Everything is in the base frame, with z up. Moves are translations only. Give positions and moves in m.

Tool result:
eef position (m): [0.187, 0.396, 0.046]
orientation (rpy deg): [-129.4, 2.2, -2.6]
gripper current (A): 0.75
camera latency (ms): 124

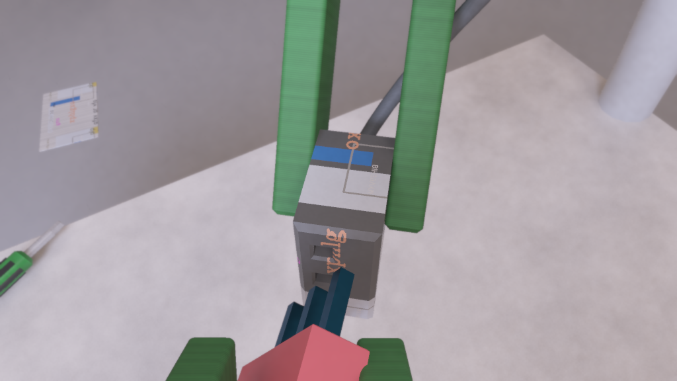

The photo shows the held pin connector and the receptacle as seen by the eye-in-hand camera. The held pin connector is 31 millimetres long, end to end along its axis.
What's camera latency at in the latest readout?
124 ms
